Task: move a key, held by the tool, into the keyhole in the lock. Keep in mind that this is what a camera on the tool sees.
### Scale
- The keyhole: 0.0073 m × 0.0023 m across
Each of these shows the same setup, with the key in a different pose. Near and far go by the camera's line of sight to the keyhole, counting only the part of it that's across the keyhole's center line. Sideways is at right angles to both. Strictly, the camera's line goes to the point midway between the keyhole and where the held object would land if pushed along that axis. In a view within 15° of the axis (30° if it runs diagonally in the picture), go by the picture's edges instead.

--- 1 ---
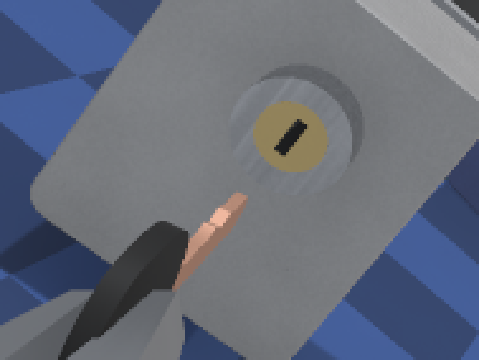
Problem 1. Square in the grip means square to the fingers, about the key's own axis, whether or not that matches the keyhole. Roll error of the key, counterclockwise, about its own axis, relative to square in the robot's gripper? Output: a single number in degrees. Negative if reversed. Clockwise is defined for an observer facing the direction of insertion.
-28
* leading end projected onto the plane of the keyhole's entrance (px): (298, 138)

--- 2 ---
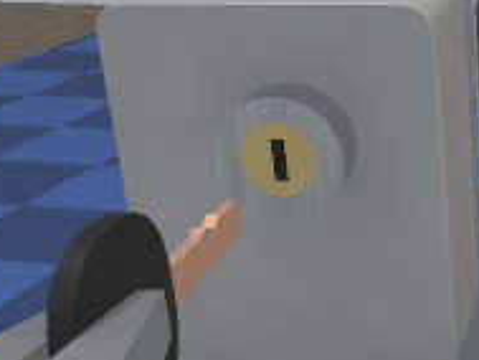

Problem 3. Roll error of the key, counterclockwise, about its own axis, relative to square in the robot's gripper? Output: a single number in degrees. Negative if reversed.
0
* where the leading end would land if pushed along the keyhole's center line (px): (279, 159)

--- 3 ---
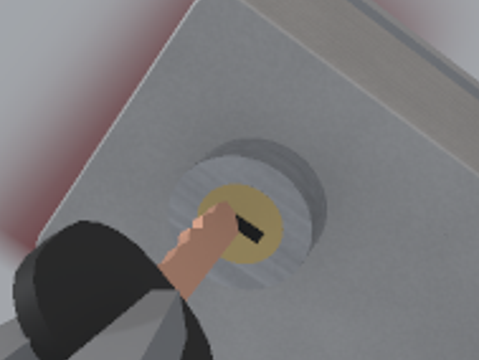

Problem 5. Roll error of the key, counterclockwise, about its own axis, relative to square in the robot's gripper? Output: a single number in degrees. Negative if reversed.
+30
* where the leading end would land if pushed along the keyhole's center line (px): (227, 207)

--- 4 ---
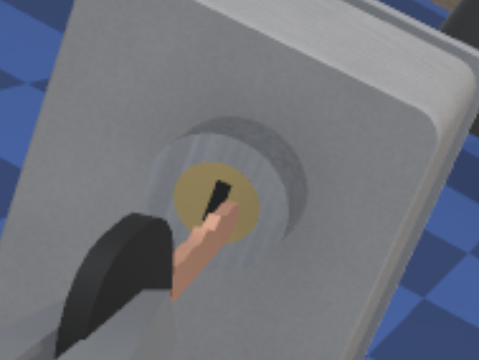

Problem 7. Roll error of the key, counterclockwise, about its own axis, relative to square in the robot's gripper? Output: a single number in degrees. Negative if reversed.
-13
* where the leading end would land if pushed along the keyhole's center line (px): (234, 207)

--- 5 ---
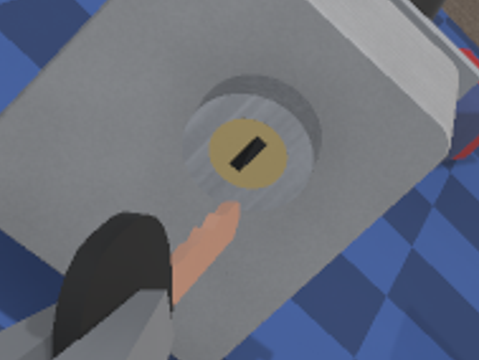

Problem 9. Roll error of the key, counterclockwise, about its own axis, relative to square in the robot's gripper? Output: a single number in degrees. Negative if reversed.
-7
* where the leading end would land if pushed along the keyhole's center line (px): (266, 142)

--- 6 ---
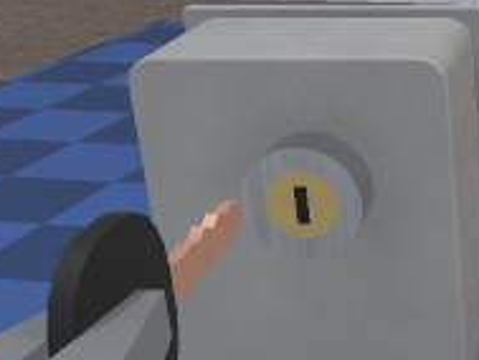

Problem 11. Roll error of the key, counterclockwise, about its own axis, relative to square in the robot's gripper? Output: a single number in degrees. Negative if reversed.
0
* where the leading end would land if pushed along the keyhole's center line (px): (292, 142)

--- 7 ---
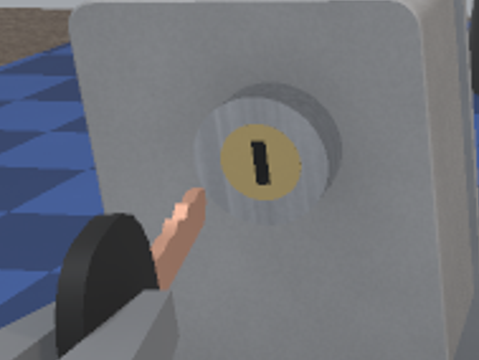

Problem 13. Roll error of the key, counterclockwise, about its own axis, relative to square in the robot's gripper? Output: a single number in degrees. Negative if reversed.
0
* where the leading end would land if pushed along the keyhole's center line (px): (232, 162)

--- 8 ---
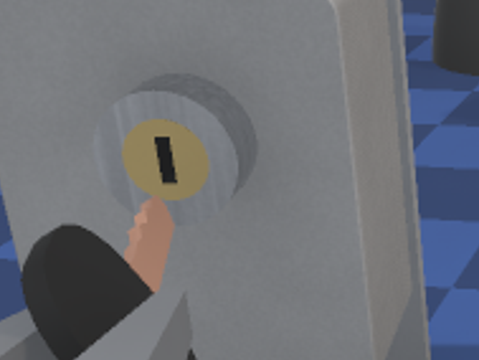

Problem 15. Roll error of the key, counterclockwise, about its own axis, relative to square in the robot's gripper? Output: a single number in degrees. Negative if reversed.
+28
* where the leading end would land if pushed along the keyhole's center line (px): (169, 190)
